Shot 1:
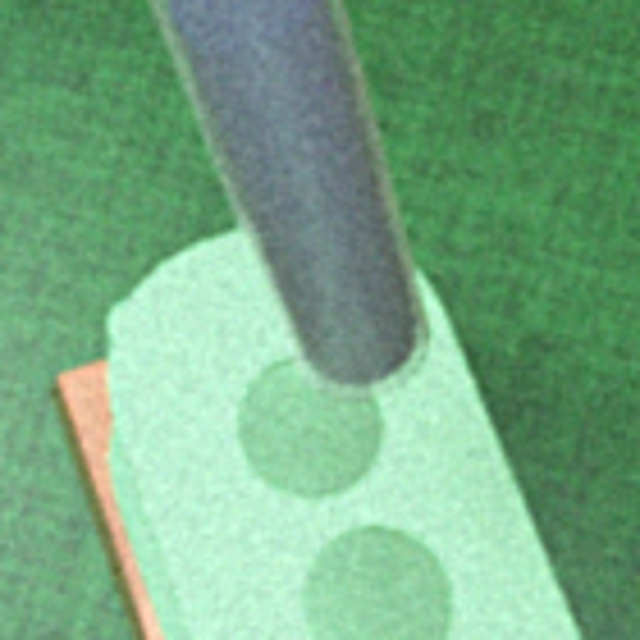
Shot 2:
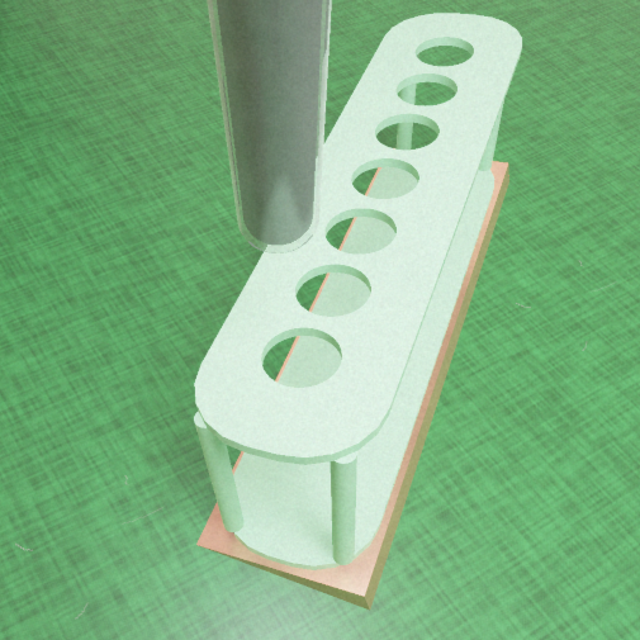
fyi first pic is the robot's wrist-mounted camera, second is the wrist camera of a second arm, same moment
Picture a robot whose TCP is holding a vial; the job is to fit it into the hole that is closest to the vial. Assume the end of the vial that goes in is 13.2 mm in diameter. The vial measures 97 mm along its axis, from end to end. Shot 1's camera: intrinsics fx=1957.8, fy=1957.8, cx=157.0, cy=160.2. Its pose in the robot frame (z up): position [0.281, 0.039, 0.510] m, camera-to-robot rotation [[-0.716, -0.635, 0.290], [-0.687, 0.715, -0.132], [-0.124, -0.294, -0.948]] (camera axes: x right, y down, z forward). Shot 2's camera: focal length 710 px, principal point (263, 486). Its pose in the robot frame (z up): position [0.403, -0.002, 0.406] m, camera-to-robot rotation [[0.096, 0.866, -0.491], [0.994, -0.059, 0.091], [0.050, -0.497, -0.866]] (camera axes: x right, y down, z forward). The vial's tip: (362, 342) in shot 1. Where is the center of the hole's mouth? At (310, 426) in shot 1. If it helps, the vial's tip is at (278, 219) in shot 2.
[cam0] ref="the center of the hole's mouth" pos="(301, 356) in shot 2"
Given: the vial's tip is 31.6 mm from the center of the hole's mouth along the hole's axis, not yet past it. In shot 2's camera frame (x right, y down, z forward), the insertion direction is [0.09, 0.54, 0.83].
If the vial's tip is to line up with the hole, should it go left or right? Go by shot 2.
Right
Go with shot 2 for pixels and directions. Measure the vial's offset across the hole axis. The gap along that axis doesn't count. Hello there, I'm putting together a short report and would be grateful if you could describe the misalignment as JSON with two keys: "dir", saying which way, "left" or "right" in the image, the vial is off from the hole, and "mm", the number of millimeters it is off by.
{"dir": "left", "mm": 2.2}
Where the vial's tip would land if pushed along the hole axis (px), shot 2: (290, 356)
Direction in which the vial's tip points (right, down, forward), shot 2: [0.04, 0.21, 0.98]
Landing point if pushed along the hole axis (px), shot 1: (327, 416)
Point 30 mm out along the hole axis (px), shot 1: (340, 357)
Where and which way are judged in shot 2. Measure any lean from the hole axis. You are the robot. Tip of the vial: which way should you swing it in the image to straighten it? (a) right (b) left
a
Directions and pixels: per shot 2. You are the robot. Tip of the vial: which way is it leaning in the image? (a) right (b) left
b
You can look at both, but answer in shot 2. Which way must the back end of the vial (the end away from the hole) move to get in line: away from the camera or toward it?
Away from the camera
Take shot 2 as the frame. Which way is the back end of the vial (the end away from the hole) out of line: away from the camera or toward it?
Toward it
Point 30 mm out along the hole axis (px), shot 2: (292, 228)
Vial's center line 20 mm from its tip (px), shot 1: (325, 231)
